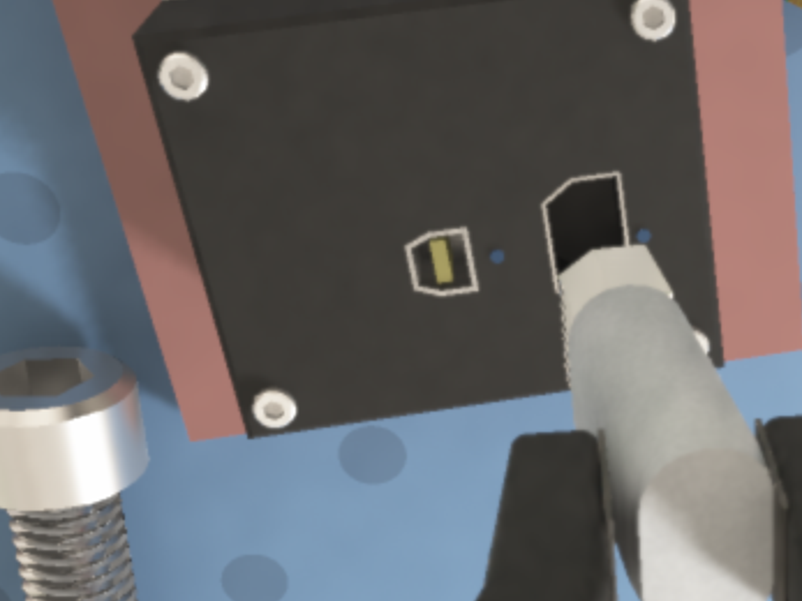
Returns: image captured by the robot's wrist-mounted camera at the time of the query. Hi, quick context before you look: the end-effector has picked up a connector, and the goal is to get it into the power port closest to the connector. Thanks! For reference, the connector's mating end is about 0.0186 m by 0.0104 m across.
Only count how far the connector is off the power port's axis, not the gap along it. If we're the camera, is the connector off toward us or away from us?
toward us
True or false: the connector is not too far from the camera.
True
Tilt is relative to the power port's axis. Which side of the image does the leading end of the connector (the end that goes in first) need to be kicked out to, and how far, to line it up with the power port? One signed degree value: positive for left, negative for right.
-4.9°
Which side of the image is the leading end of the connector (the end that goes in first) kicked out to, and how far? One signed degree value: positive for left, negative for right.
4.9°
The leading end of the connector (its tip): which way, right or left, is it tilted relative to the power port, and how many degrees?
Left, 4.9°
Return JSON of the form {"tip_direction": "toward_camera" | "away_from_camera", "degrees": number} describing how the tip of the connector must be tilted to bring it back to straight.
{"tip_direction": "away_from_camera", "degrees": 1.8}
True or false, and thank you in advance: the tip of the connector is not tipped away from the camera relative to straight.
True
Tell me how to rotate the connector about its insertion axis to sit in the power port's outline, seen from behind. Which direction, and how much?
Counterclockwise, 4.1 degrees
